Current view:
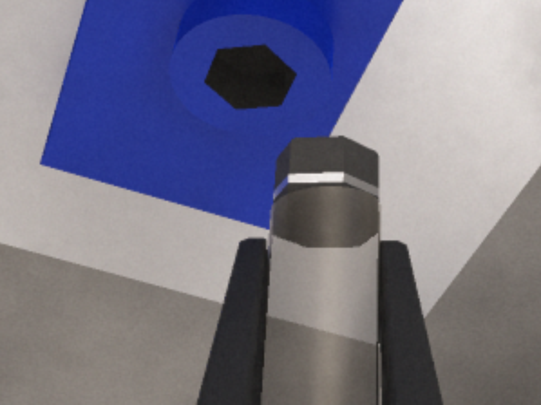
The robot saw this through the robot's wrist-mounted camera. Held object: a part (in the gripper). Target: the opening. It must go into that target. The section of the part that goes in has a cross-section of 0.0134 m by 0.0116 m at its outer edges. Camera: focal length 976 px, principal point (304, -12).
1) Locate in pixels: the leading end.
(327, 153)
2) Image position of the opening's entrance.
(250, 78)
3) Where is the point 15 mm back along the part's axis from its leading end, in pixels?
(322, 270)
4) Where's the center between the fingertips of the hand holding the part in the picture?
(323, 252)
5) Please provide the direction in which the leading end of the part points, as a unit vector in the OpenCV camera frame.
[0.05, -0.86, 0.51]
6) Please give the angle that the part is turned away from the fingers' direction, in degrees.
22
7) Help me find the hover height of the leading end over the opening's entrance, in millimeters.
15.7
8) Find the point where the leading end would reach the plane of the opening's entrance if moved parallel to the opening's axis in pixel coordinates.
(332, 71)
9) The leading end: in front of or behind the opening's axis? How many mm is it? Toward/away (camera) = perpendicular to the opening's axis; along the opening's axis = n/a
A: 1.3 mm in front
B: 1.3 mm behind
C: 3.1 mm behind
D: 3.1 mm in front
D
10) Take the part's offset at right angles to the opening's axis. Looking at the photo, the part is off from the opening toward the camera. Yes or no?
Yes
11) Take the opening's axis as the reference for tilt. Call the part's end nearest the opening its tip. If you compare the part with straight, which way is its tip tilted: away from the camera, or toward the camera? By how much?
Toward the camera, 22 degrees
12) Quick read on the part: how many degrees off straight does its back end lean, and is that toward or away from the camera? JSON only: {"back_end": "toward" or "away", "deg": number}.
{"back_end": "away", "deg": 22}
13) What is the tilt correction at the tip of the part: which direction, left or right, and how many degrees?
Right, 3°
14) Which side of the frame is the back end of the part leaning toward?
Right
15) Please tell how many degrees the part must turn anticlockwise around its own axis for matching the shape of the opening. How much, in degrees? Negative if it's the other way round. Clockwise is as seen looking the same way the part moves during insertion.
-1
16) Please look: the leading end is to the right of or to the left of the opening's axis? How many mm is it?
11.5 mm right
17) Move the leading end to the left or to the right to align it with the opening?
left
